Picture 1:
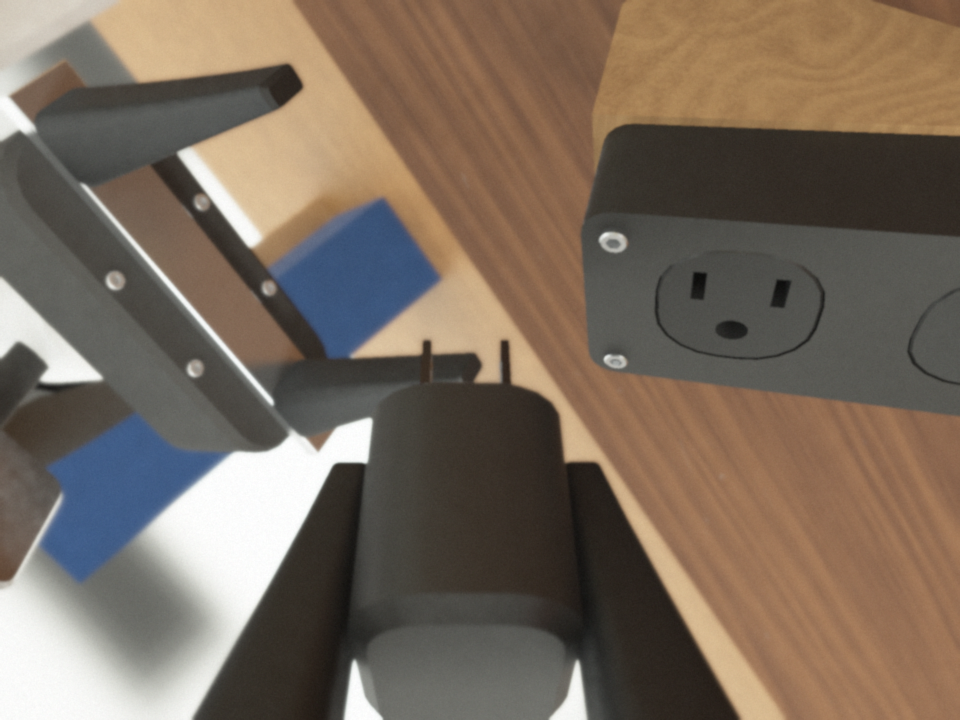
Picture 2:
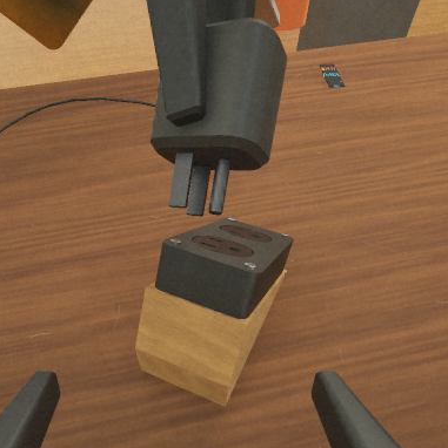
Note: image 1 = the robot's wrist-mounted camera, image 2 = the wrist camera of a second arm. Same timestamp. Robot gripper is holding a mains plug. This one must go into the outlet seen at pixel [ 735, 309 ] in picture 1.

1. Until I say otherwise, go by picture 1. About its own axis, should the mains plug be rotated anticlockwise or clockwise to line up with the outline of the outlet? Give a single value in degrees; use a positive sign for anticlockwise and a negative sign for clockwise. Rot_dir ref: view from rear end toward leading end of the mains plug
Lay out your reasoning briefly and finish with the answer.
Across its leading end, its midline runs from (424,372) to (507,372)
Matched to the outlet, that would run from (425,376) to (507,368)
So it's rolled about 8° clockwise
Final answer: 8

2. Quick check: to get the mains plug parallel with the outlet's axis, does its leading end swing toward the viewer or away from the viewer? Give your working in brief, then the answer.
If it were straight, the mains plug would be seen about 60° from end-on
It's seen about 47° from end-on
Its rear end leans 60 - 47 = 13° toward the viewer, so its leading end points away from the viewer
Final answer: Toward

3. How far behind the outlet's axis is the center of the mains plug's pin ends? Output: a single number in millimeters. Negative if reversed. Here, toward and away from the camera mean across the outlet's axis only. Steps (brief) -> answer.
Picture 1: leading end at (465,372), outlet at (735,309)
Picture 2: leading end at (199,212), outlet at (222,245)
Let g be the gap along the axis, d the offset away from picture 1's camera, and s the offset to the right in picture 1
s ≈ -41.9 mm
In picture 1 it looks 14.2 mm out along the axis: 0.78 g + 0.61 d + 0.12 s = 14.2
In picture 2 it looks -10.6 mm across the axis (right is positive): 0.92 d + 0.4 s = -10.6
Solving: g = 19.4 mm, d = 6.7 mm
Final answer: 6.7

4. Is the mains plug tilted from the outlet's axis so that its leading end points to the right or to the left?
Left

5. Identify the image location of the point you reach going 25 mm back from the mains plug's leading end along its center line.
(465,494)

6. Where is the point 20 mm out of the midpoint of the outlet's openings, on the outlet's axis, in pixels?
(724,410)

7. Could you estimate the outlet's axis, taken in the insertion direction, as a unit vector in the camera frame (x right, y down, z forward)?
[0.26, -0.82, 0.51]

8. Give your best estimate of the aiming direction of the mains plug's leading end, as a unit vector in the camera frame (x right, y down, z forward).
[0.00, -0.72, 0.70]

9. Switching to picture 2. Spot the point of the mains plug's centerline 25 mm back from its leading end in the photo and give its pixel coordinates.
(211,136)

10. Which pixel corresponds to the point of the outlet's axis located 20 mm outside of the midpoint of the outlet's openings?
(234,201)

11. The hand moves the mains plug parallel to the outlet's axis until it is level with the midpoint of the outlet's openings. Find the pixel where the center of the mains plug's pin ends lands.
(187,265)

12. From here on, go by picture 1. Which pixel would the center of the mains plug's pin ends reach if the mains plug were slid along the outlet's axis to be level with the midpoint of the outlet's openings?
(493,285)
